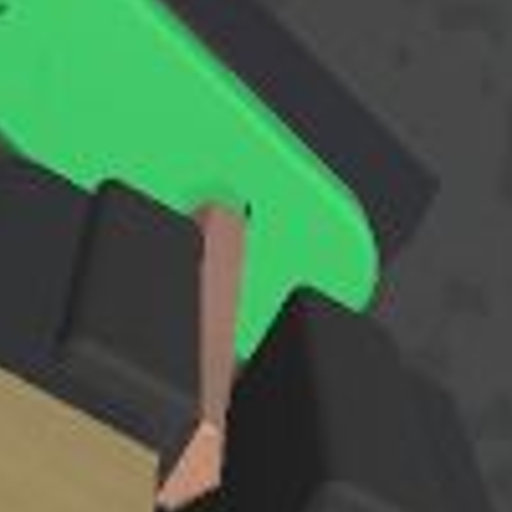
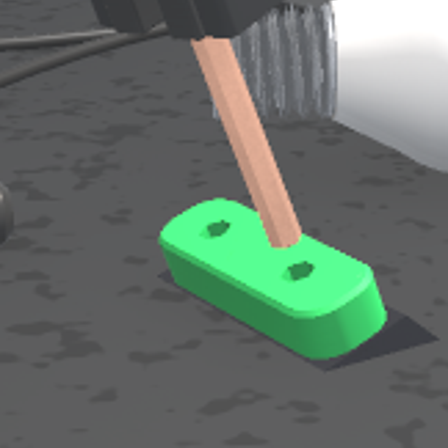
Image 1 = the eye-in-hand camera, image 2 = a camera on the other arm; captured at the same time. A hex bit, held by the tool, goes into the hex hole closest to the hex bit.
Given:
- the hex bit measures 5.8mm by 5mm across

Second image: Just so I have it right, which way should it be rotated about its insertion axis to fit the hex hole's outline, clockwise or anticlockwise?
Clockwise
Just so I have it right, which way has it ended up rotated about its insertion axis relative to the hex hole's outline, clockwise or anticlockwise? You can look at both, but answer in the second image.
Anticlockwise
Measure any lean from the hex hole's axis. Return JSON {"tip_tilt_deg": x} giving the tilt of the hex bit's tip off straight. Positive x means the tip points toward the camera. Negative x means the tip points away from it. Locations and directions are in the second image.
{"tip_tilt_deg": 3}
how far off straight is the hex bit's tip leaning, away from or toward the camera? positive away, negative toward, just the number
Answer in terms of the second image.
-3°
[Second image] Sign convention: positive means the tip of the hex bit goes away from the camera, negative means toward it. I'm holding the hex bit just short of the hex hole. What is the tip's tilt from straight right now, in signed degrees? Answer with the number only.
-3
